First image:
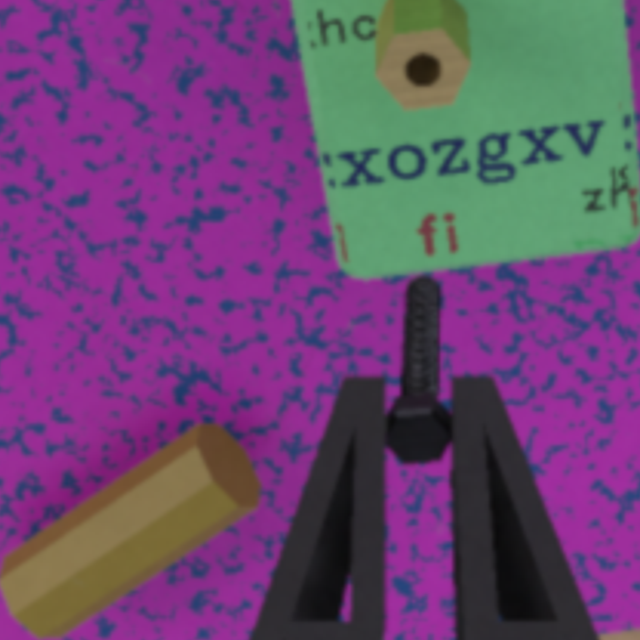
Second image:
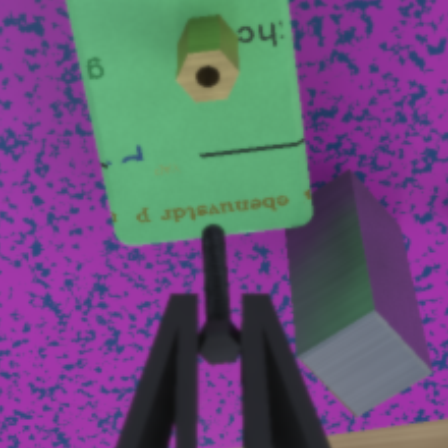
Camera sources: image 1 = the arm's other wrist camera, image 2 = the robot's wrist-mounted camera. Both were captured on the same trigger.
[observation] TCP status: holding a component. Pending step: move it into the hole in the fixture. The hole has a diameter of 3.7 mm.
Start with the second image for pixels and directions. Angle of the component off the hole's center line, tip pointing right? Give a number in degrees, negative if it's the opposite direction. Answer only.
-2
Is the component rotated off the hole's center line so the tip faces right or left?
Left
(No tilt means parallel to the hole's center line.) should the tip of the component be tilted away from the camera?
yes
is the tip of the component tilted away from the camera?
no
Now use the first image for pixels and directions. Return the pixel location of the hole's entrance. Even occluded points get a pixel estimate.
(423, 70)
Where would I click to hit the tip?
(423, 289)
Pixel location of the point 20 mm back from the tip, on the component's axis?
(418, 425)
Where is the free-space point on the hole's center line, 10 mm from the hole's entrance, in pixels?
(424, 115)
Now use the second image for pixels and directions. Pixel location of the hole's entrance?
(207, 76)
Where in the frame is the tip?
(213, 232)
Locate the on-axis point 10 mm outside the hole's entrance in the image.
(208, 108)
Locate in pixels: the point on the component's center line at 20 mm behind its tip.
(219, 339)
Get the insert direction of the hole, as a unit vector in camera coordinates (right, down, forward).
[0.00, -0.52, 0.85]
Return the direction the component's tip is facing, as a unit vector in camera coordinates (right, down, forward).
[-0.03, -0.55, 0.83]
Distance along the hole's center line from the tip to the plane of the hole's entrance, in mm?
42 mm
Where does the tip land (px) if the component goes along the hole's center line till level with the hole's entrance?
(211, 76)
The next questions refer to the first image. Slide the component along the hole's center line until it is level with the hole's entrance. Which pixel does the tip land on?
(417, 69)
